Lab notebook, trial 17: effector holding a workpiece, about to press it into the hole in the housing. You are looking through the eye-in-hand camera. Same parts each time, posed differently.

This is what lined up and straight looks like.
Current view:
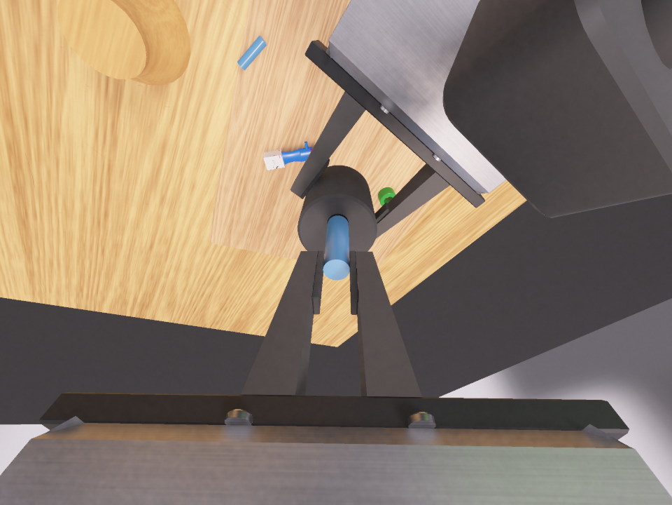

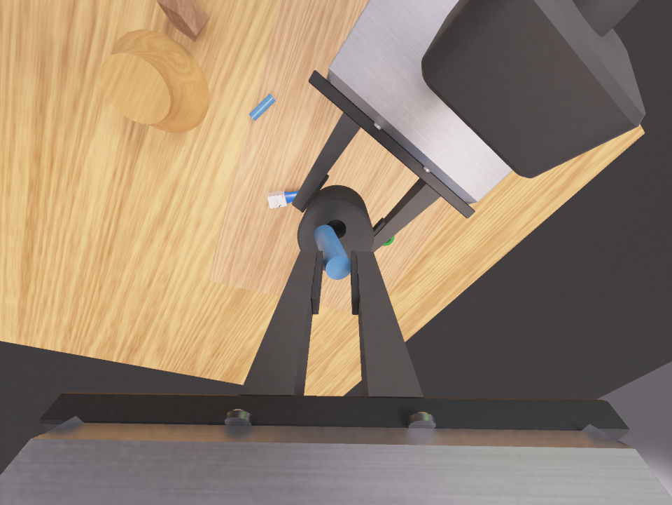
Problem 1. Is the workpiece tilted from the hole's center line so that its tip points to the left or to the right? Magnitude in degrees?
13 degrees left

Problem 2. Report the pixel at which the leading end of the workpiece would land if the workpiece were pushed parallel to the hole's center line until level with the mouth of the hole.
[325, 230]

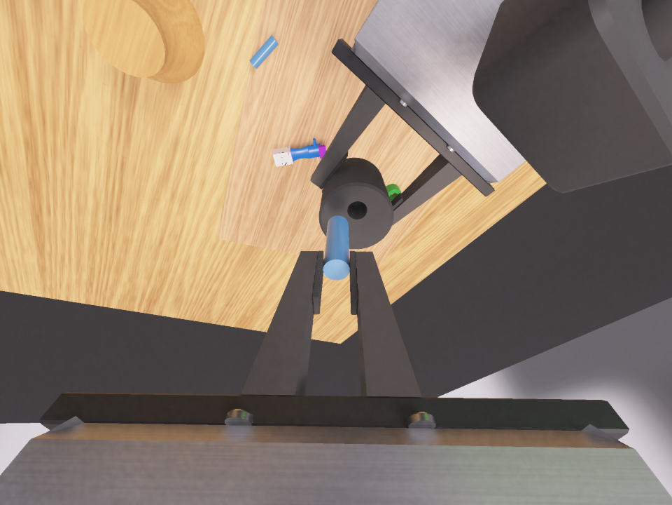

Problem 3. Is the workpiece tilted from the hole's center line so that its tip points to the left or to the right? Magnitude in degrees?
0 degrees

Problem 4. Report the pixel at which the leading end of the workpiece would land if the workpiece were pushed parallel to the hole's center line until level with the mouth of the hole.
[338, 212]

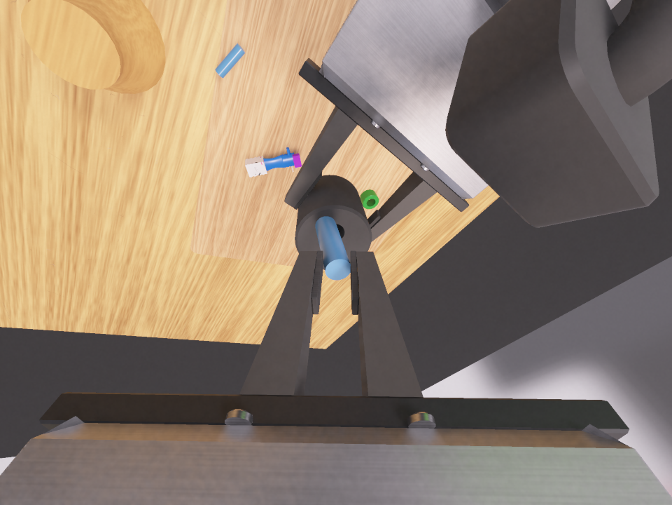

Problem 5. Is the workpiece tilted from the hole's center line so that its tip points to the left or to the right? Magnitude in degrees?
6 degrees left

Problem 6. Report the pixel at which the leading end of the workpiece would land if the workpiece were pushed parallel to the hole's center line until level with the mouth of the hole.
[325, 222]

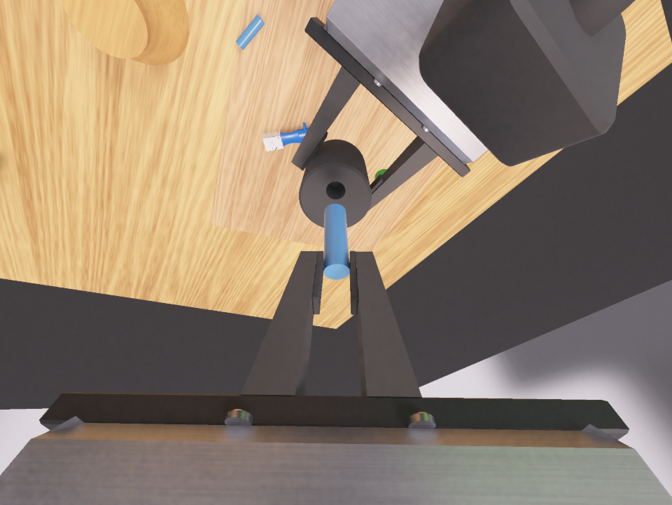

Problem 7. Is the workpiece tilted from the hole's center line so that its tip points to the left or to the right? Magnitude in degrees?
2 degrees left

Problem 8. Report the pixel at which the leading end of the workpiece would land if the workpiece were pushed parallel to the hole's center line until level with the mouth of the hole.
[335, 190]
